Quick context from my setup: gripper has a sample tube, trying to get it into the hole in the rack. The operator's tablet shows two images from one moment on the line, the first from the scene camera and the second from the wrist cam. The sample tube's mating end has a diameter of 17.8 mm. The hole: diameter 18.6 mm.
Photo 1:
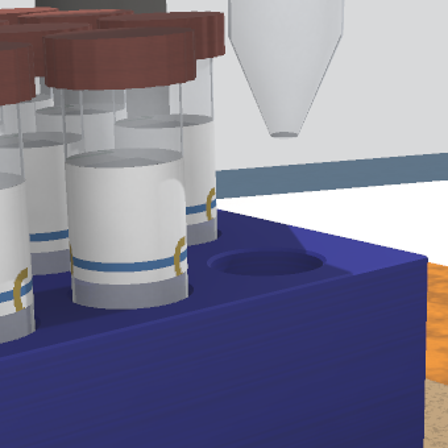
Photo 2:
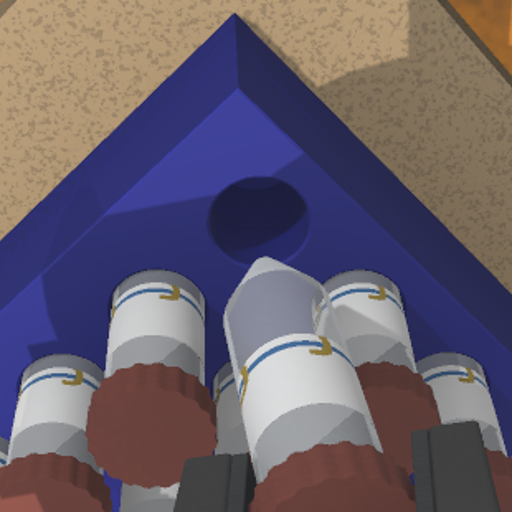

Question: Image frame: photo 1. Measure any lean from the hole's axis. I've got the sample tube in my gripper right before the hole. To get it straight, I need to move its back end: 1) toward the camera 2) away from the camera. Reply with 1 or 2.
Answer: 2
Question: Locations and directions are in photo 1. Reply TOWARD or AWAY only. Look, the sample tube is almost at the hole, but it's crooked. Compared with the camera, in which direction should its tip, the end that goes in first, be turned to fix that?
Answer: TOWARD
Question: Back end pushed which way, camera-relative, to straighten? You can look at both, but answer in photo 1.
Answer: Away from the camera.
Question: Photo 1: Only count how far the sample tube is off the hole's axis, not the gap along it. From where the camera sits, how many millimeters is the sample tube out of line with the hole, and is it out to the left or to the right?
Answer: 3.1 mm, to the right
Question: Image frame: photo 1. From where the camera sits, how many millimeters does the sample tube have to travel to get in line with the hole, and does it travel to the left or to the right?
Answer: 3.1 mm, to the left
